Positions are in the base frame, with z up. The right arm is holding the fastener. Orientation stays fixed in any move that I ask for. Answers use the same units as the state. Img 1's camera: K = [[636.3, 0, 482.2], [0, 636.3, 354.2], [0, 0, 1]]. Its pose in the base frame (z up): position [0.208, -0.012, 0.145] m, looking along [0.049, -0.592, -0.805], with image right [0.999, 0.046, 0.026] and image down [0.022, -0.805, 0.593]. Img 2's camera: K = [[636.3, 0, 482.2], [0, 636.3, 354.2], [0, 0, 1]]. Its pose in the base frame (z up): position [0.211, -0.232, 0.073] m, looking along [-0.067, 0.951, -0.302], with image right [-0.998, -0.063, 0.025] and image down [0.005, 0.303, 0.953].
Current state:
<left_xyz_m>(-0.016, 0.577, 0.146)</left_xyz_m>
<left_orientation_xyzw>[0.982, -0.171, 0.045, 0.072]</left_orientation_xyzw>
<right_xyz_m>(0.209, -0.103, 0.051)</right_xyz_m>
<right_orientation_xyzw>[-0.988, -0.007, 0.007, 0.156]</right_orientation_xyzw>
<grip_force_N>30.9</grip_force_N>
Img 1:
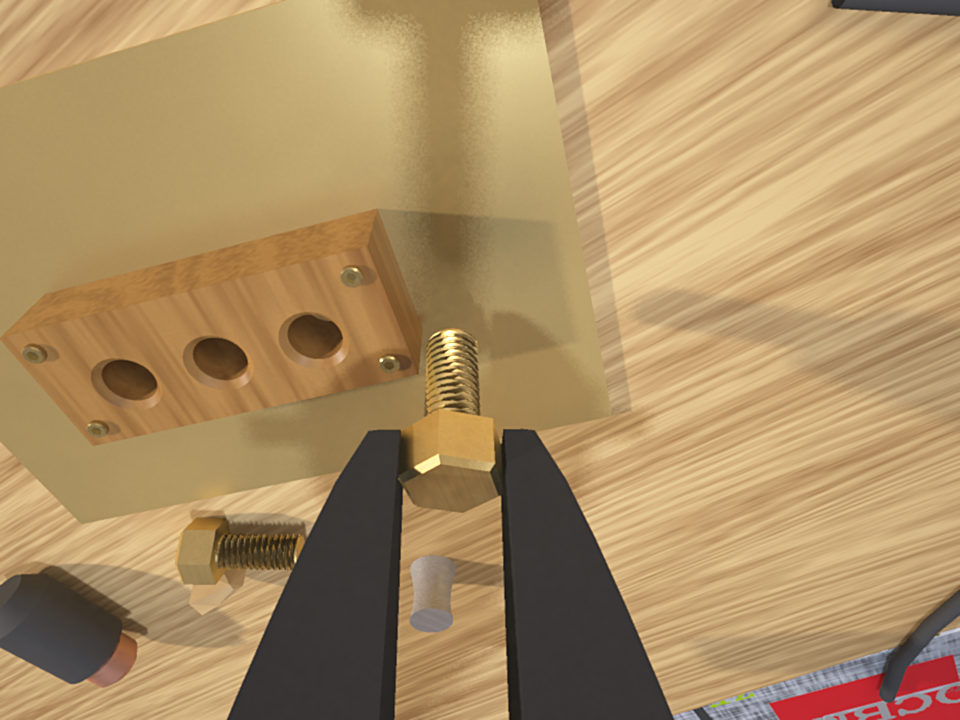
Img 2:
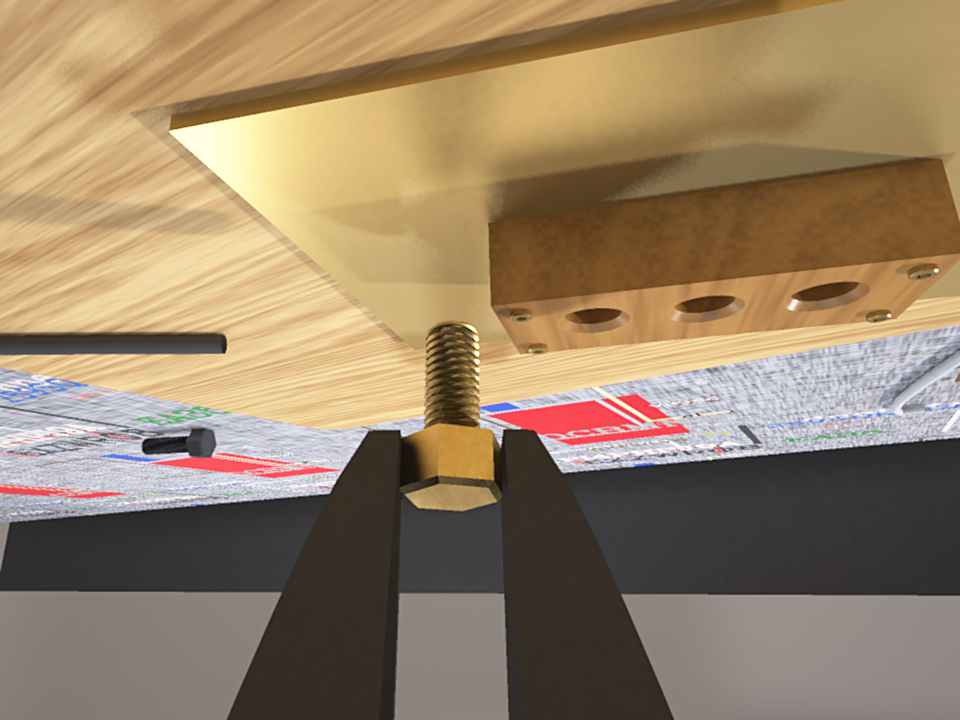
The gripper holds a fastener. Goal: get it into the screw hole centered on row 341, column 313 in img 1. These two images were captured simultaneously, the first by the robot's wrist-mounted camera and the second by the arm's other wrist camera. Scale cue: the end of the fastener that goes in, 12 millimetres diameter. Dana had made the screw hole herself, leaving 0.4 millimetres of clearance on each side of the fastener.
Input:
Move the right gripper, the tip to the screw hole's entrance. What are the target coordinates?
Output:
(0.177, -0.104, 0.049)
